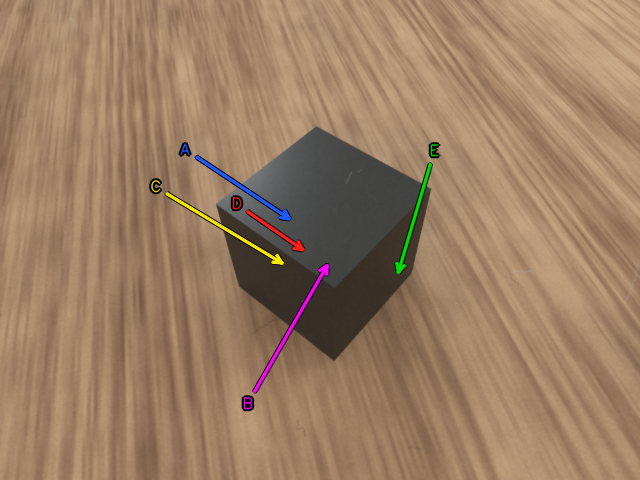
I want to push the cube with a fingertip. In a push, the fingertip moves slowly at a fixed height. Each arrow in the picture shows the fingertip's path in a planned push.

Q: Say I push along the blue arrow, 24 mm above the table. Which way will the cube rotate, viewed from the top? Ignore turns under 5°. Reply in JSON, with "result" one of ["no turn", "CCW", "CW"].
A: {"result": "no turn"}
